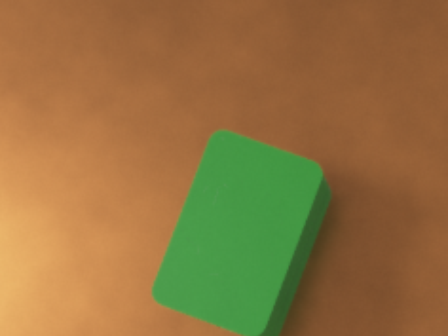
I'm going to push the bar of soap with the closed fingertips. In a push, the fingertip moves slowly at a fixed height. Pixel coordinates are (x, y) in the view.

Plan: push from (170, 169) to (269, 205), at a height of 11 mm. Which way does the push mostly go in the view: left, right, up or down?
right

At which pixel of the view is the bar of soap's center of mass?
(245, 240)

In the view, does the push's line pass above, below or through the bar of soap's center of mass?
Above it

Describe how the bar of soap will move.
It slides, and turns clockwise by about 20° (seen from above).
